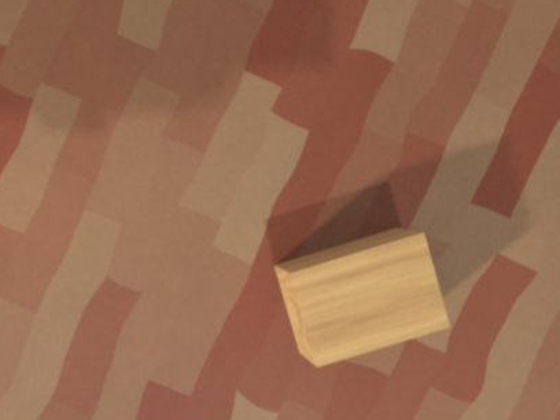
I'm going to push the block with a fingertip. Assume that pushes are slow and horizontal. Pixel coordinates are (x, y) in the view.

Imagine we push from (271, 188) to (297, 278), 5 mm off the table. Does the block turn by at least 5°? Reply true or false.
true
